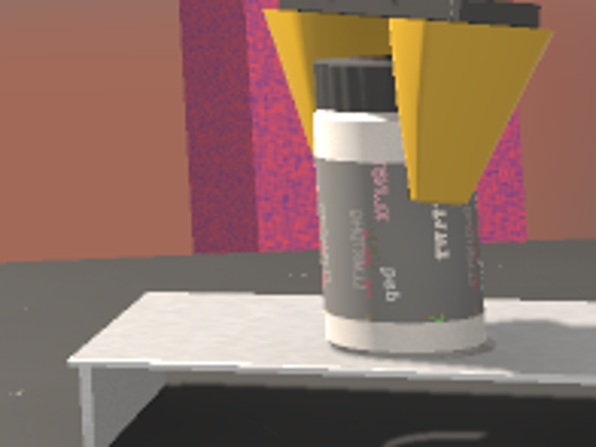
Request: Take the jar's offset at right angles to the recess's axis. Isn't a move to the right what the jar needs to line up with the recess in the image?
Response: Yes

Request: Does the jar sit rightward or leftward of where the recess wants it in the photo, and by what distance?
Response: Leftward, 2.0 mm

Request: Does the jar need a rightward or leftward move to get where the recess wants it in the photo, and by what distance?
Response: Rightward, 2.0 mm
